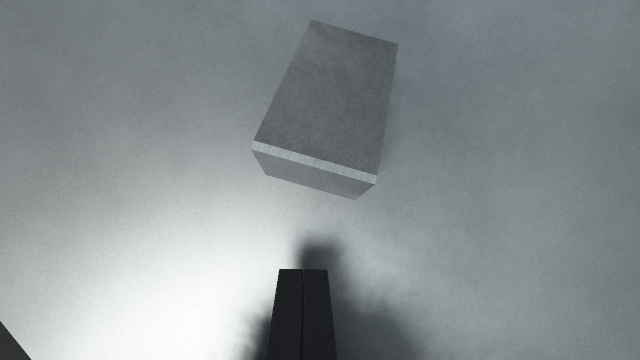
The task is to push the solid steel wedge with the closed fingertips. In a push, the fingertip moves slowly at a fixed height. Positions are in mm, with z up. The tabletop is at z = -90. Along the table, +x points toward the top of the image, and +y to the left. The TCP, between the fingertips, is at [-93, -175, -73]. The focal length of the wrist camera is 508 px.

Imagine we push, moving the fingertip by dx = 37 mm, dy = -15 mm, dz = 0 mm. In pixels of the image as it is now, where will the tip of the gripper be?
[359, 155]

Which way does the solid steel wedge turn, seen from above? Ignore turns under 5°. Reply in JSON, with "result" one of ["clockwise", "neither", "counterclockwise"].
{"result": "counterclockwise"}

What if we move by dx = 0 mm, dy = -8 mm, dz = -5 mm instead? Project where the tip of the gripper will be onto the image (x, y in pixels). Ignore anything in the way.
[332, 292]

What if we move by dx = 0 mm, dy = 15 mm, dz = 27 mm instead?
[230, 308]

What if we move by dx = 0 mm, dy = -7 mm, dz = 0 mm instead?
[329, 294]
